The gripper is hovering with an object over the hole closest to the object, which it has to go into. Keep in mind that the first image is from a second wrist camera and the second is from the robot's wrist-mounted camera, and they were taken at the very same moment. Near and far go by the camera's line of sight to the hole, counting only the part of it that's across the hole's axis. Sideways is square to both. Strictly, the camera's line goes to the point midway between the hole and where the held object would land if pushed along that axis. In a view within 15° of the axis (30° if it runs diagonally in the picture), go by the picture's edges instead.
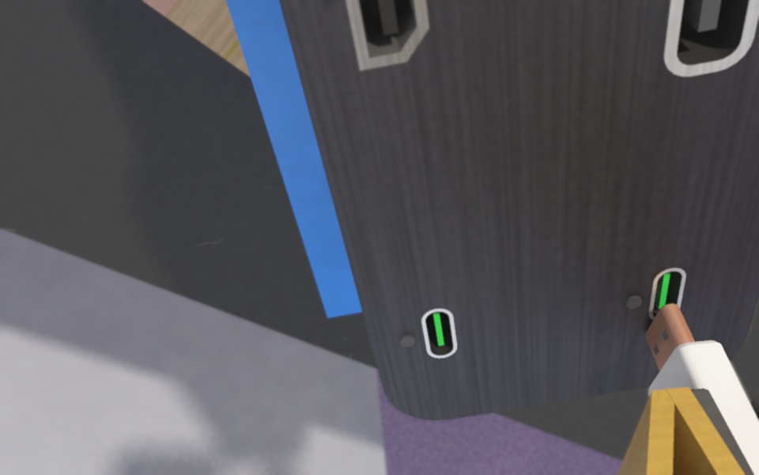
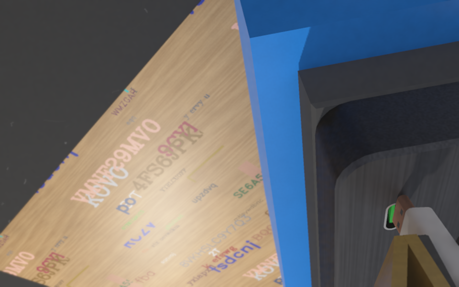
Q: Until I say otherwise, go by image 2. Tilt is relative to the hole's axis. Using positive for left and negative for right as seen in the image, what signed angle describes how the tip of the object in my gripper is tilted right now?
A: 3.2°

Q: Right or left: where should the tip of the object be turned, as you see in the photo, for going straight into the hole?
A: right

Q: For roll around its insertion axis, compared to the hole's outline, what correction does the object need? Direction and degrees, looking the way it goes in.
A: Counterclockwise 8.8°

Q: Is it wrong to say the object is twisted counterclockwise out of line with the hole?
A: Yes

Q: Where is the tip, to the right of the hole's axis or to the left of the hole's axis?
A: Right

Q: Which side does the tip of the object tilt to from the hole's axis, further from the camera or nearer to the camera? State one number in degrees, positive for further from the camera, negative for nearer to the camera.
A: 9.2

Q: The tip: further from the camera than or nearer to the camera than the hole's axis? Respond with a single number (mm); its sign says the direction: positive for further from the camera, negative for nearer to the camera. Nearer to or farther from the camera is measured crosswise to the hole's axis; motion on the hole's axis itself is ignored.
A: -3.3

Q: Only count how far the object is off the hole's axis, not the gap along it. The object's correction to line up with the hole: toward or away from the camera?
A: Away
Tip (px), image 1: (660, 320)
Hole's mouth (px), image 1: (666, 295)
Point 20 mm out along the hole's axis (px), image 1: (740, 428)
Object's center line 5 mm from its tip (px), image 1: (675, 353)
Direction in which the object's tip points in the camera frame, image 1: [-0.11, -0.77, 0.63]
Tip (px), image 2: (399, 208)
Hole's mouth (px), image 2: (393, 216)
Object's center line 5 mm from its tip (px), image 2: (408, 223)
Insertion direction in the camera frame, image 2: [-0.08, -0.65, 0.76]
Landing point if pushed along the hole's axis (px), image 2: (398, 205)
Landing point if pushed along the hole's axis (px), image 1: (658, 315)

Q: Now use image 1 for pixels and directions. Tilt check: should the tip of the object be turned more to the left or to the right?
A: left

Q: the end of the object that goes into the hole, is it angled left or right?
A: right

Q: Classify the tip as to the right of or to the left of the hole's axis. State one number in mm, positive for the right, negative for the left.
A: -2.2

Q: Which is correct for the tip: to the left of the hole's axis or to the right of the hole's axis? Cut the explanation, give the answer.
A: Left
